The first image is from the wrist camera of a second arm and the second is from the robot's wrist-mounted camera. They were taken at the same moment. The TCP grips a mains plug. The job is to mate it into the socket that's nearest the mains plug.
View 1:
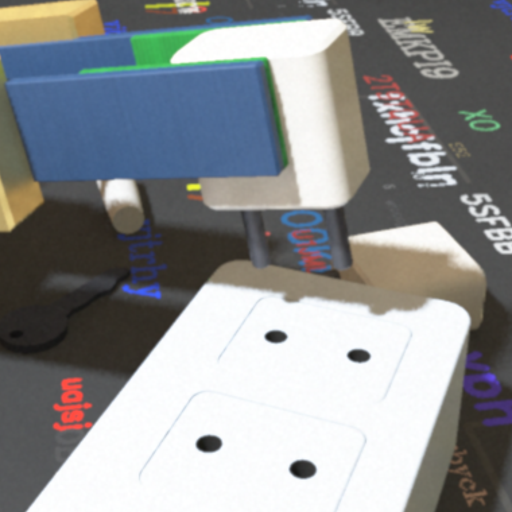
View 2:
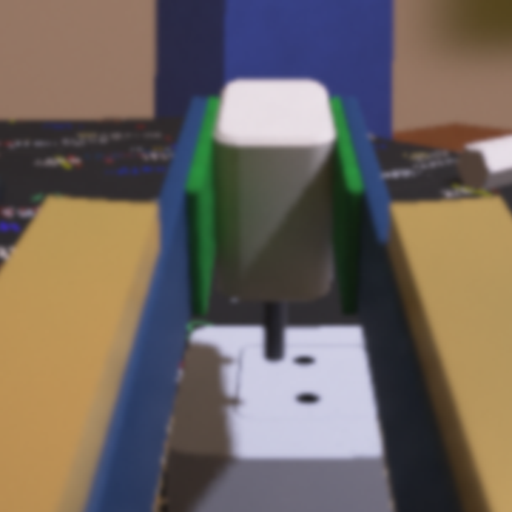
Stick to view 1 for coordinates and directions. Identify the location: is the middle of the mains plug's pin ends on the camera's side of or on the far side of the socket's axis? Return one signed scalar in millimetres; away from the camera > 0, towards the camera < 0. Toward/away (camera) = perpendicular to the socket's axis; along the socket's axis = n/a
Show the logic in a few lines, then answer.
View 1: bottom at (302, 265), socket at (316, 346)
View 2: bottom at (273, 331), socket at (305, 378)
Let g be the gap along the axis, d the offset away from view 1's camera, and s the offset to the right in view 1
s ≈ -3.7 mm
In view 1 it looks 17.2 mm out along the axis: 0.8 g + 0.6 d + 0.01 s = 17.2
In view 2 it looks -6.8 mm across the axis (right is positive): -0.94 d - 0.35 s = -6.8
Solving: g = 15.1 mm, d = 8.6 mm
Answer: 8.6
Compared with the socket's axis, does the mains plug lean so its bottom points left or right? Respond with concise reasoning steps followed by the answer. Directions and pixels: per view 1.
Bottom at (302, 265)
50 mm back along its center line: (258, 46)
If it were straight, that would be at (307, 48)
The difference has a component of 49.3 px left
At about 5.08 px/mm, that's 49.3 / 5.08 = 9.7 mm
Its top leans asin(9.7 / 50) = 11° that way, so its bottom points right
Answer: right
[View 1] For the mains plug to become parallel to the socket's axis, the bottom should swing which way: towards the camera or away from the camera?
away
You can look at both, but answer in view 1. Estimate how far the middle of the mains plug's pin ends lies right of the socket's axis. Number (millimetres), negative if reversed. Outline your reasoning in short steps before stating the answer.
Bottom at (302, 265), socket at (316, 346)
Gap along the axis ≈ 15.1 mm
Pushed straight in, it lands at (301, 322)
Its miss has a component of 16.6 px left
Scale that way ≈ 4.52 px/mm
Offset = 16.6 / 4.52 = 3.7 mm
Answer: -3.7
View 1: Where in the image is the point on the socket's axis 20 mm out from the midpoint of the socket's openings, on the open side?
(319, 268)
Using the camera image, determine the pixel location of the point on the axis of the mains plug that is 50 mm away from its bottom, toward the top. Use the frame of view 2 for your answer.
(273, 113)
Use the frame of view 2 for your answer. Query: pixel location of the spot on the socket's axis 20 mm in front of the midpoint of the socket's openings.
(307, 299)
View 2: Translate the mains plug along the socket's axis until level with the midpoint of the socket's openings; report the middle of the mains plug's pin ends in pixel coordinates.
(273, 391)
